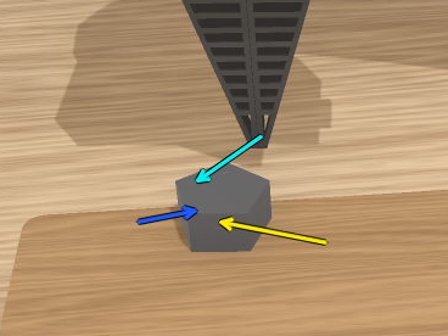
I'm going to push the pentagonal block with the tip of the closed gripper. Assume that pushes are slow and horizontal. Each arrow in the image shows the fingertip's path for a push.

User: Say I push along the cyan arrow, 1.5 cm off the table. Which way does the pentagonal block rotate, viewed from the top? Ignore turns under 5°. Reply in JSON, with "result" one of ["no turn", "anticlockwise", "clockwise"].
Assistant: {"result": "anticlockwise"}
